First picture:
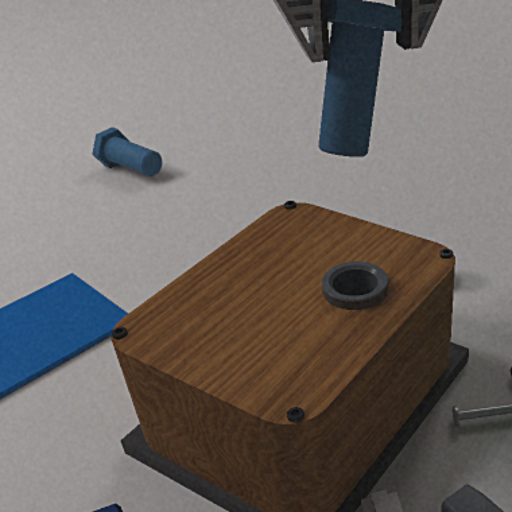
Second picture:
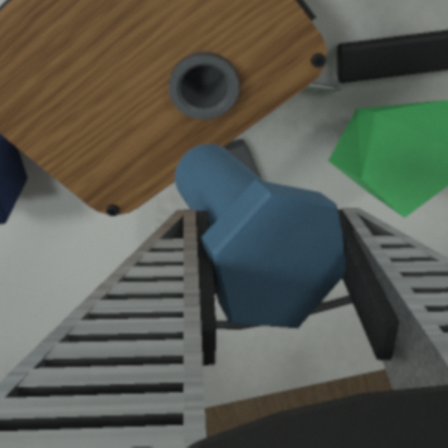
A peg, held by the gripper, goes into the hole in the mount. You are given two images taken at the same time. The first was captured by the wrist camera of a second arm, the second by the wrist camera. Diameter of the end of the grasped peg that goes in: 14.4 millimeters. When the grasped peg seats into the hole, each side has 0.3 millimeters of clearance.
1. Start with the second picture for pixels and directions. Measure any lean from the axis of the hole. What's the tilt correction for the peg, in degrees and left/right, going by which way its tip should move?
16° right

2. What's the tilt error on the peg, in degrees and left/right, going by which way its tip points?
16° left

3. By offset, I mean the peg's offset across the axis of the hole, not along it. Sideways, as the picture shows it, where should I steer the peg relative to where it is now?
Further right

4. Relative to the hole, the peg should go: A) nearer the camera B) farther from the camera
B

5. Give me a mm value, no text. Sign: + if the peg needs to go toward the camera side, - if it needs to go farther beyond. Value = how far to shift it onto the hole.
-0.9

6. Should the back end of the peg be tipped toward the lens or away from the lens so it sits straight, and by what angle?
Away from the lens, 15°

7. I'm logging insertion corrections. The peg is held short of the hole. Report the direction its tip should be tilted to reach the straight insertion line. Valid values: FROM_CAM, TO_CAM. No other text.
TO_CAM

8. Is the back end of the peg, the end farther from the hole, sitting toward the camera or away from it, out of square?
Toward the camera
